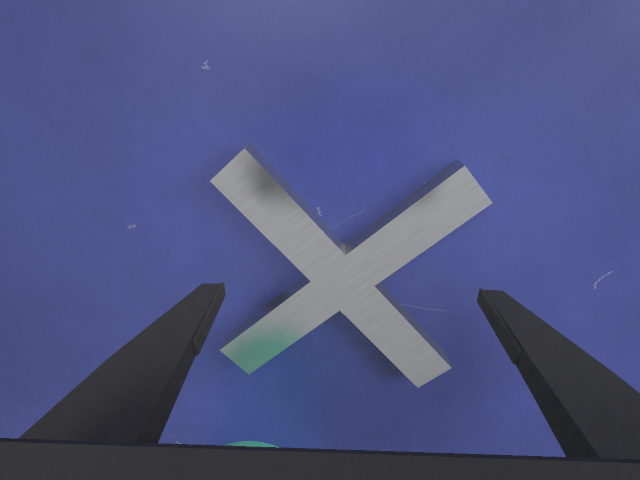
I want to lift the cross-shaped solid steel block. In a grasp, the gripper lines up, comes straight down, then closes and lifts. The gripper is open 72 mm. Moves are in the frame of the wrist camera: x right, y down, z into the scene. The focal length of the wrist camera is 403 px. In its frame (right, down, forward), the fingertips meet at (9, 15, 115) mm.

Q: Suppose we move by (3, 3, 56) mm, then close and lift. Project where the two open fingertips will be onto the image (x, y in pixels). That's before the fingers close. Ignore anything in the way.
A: (263, 280) and (433, 284)

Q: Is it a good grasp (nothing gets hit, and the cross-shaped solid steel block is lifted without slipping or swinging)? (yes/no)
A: yes

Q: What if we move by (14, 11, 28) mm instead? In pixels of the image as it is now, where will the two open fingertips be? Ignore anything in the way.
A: (284, 311) and (488, 316)

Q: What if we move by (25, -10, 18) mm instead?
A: (313, 253) and (532, 258)

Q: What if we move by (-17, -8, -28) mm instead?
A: (117, 265) and (451, 273)

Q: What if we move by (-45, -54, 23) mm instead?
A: (111, 125) and (320, 128)

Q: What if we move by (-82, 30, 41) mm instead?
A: (37, 353) and (221, 358)

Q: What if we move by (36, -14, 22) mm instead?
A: (345, 240) and (558, 244)

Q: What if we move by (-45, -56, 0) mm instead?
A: (67, 93) and (317, 96)

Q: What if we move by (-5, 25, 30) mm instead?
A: (231, 347) and (431, 352)
